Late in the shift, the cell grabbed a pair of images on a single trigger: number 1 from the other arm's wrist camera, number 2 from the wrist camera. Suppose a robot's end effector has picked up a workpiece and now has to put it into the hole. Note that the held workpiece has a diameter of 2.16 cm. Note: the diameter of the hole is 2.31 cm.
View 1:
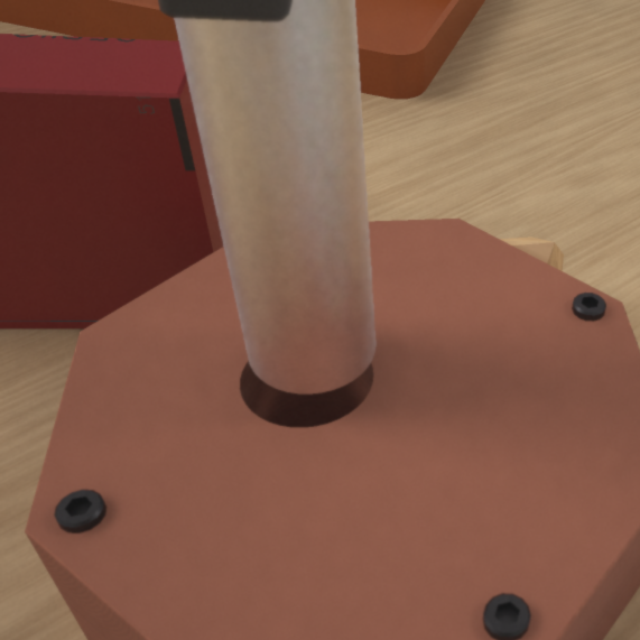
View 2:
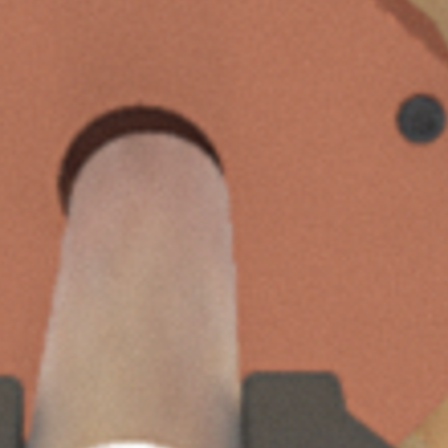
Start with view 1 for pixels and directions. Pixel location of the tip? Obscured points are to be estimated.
(313, 350)
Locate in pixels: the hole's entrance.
(307, 377)
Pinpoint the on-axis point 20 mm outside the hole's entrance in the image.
(295, 293)
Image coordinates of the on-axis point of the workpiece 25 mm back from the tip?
(298, 239)
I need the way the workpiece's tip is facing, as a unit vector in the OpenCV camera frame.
[-0.09, 0.70, 0.71]
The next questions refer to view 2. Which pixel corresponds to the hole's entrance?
(140, 185)
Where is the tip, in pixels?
(150, 207)
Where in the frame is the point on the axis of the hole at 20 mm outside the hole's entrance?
(140, 235)
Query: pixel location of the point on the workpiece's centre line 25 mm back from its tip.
(146, 273)
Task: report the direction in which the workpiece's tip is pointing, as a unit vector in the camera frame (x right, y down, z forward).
[0.05, -0.42, 0.91]
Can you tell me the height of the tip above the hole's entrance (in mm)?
5.4 mm
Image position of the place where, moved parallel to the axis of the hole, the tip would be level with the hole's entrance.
(150, 195)
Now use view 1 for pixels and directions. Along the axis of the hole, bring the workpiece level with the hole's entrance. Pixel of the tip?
(316, 371)
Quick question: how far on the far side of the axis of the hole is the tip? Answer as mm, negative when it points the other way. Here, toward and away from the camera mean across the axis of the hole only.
+1.0
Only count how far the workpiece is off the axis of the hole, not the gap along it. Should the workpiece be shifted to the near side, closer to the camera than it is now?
Yes
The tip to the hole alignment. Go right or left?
Left
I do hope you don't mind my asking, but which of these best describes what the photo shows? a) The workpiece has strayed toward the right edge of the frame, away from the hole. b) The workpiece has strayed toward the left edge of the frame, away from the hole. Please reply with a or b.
a
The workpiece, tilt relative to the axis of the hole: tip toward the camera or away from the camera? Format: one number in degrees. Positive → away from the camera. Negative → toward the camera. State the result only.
+1.3
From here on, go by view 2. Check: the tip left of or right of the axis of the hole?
Right
